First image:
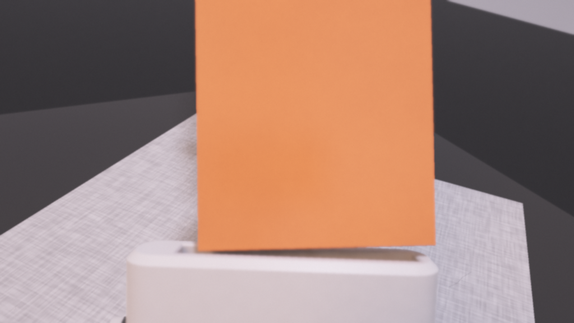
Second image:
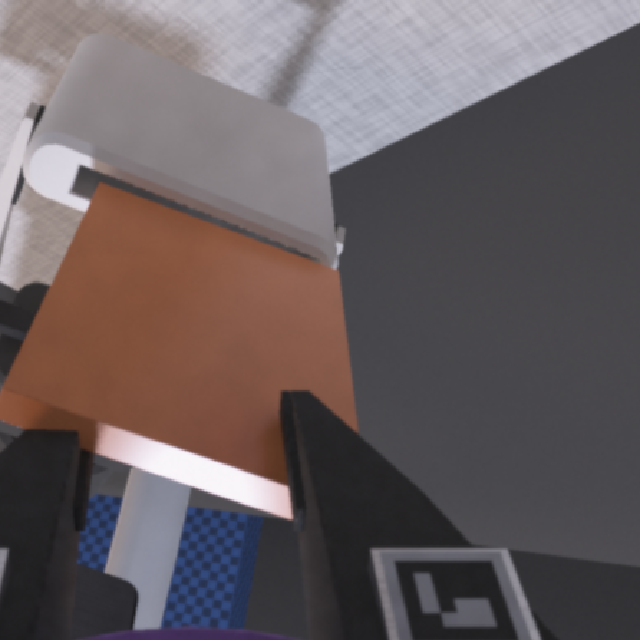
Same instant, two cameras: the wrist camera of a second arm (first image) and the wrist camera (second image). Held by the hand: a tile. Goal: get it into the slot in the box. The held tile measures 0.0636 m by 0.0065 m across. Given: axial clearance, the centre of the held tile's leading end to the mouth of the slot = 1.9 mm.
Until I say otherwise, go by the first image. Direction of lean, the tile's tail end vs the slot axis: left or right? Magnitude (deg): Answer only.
3° left

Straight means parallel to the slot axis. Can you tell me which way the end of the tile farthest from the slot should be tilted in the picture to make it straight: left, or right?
Right

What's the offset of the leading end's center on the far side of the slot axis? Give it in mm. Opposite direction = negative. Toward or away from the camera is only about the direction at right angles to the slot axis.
0.5

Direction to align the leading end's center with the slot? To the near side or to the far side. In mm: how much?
0.5 mm to the near side

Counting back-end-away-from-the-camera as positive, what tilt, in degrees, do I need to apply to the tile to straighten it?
-5 degrees

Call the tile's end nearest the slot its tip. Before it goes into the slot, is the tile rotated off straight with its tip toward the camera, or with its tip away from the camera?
It's rotated with its tip toward the camera.

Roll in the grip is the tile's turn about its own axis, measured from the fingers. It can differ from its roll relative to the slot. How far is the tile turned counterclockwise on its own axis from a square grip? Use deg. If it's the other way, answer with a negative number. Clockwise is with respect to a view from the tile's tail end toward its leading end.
-20

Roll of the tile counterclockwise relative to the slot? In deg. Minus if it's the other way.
3

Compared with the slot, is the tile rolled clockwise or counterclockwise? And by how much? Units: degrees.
3° counterclockwise
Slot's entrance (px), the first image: (298, 252)
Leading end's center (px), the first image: (317, 246)
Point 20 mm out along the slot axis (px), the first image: (300, 180)
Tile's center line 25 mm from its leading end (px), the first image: (315, 155)
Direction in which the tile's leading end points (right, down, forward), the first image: [0.01, 1.00, -0.02]
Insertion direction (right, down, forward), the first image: [-0.04, 1.00, 0.07]
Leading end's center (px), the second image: (216, 237)
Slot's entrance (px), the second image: (197, 227)
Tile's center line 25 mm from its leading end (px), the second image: (209, 281)
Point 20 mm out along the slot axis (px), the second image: (191, 268)
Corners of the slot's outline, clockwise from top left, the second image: (80, 165), (321, 260), (307, 285), (70, 192)
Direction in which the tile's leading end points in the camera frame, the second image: [0.08, -0.50, 0.86]
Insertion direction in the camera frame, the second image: [0.07, -0.59, 0.81]
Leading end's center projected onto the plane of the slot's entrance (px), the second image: (216, 234)
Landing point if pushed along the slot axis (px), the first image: (316, 252)

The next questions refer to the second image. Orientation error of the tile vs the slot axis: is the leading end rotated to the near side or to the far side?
Far side

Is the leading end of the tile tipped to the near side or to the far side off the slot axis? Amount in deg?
6° to the far side
